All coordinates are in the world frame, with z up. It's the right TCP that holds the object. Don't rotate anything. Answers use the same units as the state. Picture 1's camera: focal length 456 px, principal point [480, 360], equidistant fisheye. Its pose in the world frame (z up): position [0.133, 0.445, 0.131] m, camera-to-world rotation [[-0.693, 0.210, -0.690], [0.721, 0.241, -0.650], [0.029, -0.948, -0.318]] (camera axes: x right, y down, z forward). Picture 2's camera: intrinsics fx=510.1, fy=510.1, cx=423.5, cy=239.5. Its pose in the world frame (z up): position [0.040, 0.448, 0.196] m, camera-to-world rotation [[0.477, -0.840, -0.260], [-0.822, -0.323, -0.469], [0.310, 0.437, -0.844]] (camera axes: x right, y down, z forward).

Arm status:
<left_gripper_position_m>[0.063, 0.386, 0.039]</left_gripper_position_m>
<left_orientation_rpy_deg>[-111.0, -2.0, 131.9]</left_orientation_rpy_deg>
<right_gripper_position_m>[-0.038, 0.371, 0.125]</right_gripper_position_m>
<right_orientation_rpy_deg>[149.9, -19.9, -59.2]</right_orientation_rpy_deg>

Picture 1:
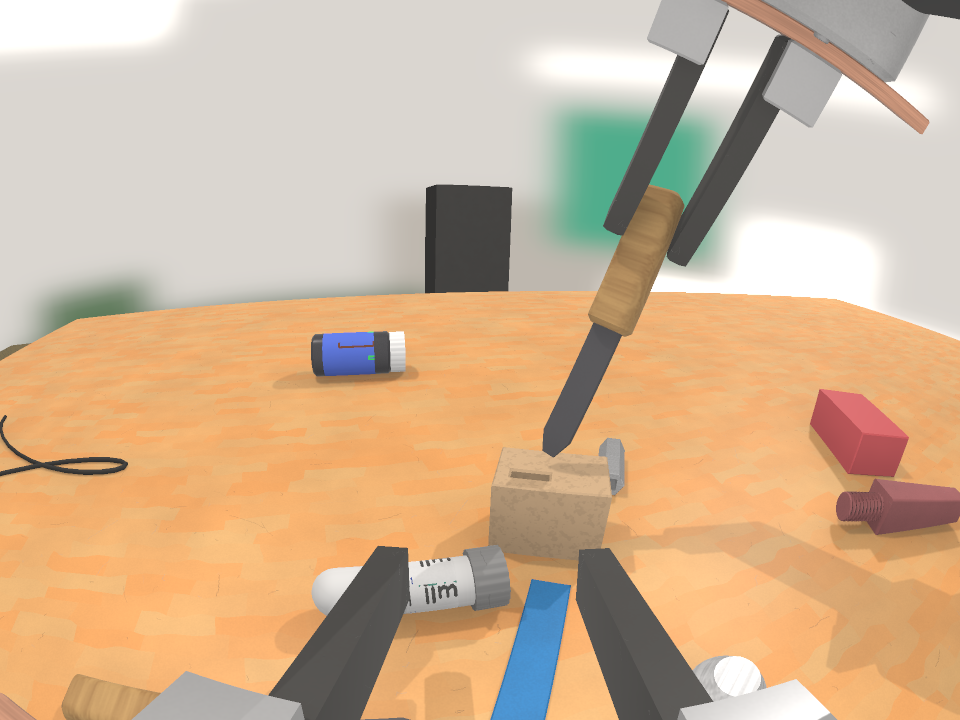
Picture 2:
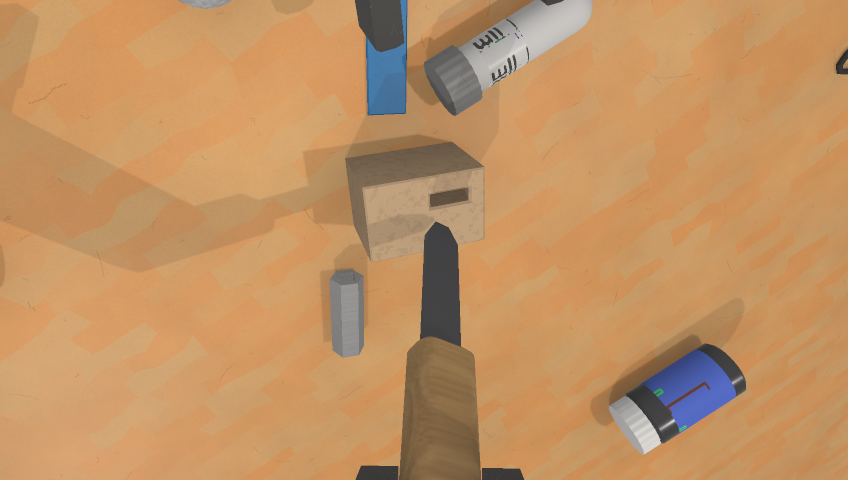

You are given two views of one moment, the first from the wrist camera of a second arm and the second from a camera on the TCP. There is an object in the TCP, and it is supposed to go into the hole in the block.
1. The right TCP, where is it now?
[-0.038, 0.371, 0.125]

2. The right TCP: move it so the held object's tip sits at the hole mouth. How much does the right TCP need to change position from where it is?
[0.009, -0.001, -0.006]
